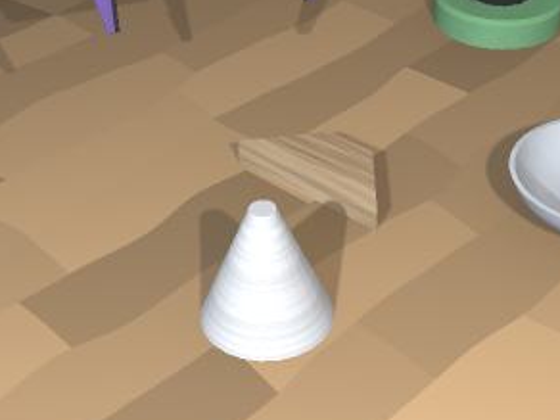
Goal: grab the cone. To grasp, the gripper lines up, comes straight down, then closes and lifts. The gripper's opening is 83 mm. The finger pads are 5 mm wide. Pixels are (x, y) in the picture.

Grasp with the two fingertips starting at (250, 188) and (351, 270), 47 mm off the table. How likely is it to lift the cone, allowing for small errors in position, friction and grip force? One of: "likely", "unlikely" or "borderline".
unlikely
